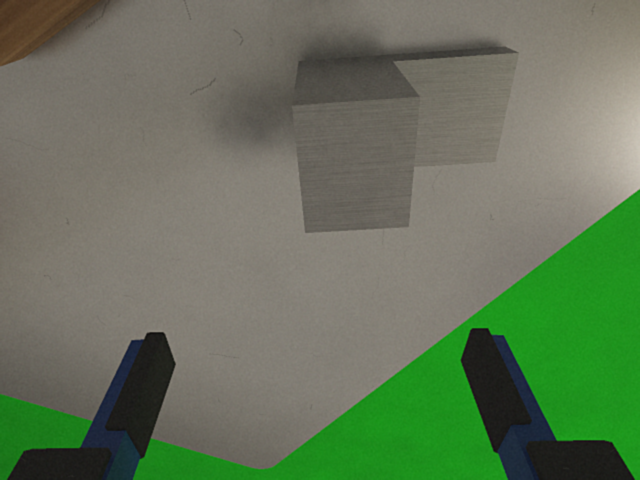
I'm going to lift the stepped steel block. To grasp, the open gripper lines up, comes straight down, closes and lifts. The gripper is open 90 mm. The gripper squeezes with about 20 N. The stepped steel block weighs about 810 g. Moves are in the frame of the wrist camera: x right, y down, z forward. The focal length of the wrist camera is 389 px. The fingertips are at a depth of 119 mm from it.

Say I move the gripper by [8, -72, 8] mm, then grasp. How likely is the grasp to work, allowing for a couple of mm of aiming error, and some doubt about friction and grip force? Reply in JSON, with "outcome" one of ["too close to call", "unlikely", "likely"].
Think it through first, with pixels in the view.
Open fingertips: [205, 120] and [479, 118]
Their height above the table: 36 mm
Way in: clear.
The fingers overlap it by 21 mm from their tips.
Width at the pads: 34 mm
Once gripped, the pads press on it head-on.
Weight: about 810 g
Center of mass: [372, 131], 13 mm horizontally from the middle of where it's gripped
The pads can hold that.
Answer: {"outcome": "likely"}
